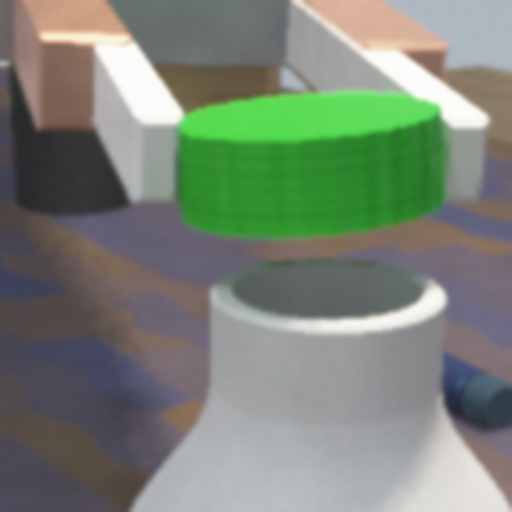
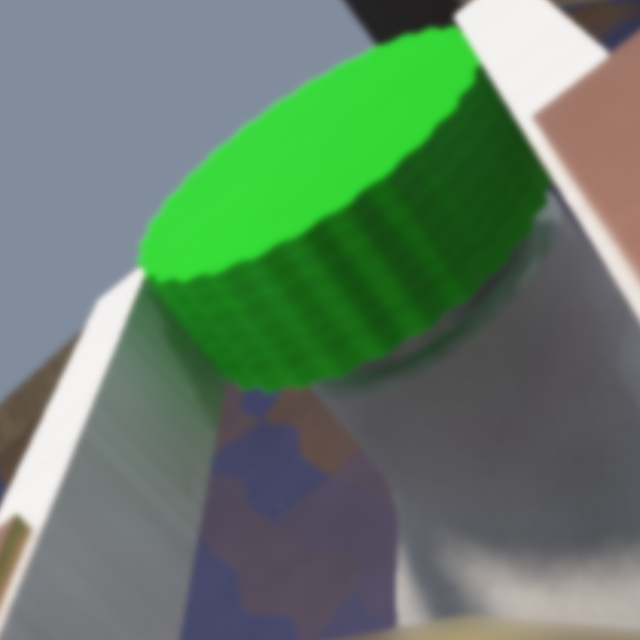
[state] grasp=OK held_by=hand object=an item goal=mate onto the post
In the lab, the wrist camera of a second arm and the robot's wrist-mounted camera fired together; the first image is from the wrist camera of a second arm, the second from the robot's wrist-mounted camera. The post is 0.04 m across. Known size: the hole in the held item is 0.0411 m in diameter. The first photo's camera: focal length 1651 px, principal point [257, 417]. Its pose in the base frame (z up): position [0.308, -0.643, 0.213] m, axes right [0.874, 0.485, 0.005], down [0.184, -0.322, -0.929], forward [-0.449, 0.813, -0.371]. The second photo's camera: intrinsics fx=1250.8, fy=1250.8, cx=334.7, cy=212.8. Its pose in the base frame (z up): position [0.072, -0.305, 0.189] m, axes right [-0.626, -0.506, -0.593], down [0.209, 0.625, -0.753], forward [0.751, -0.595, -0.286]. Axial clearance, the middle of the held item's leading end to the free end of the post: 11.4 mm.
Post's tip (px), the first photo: [327, 290]
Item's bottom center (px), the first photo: [312, 206]
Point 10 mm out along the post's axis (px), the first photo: [329, 233]
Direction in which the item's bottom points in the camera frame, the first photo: [0.07, 0.94, 0.33]
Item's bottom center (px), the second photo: [378, 254]
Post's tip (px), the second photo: [425, 283]
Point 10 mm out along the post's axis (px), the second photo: [380, 225]
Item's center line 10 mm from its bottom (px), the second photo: [333, 188]
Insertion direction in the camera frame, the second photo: [0.59, 0.75, 0.29]
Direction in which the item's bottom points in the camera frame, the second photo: [0.54, 0.77, 0.35]
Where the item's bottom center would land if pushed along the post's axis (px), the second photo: [433, 324]
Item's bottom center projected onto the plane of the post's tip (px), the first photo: [311, 269]

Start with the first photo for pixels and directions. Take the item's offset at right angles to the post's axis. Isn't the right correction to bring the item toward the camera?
Yes

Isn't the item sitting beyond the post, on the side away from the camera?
Yes

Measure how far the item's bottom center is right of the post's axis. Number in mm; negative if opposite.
-3

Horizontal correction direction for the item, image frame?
right

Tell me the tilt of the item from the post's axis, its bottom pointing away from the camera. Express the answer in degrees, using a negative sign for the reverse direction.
-2
